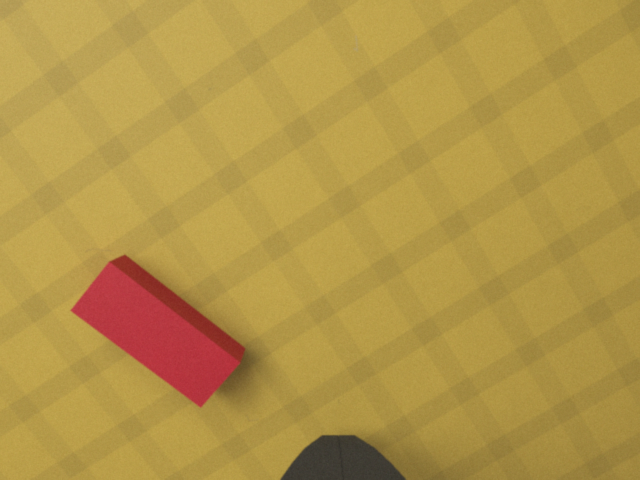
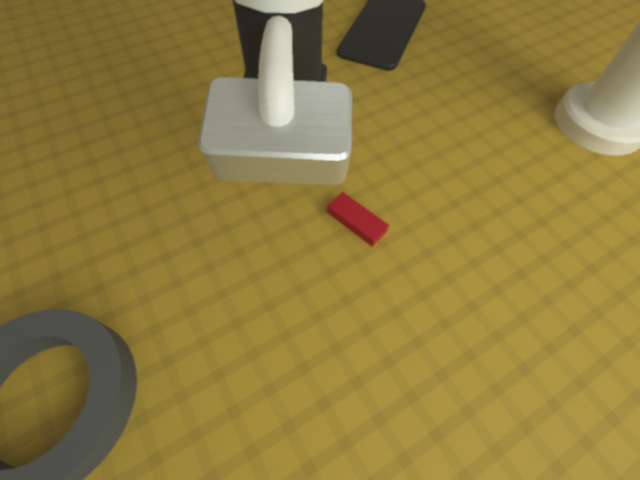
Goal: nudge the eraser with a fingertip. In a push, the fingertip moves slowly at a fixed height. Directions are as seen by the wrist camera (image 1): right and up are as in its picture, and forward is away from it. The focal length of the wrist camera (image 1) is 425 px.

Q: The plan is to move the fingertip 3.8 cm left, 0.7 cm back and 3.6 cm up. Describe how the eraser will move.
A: It slides, and turns counterclockwise by about 10° (seen from above).

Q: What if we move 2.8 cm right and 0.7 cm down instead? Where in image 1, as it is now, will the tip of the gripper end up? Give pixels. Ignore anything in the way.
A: (416, 459)
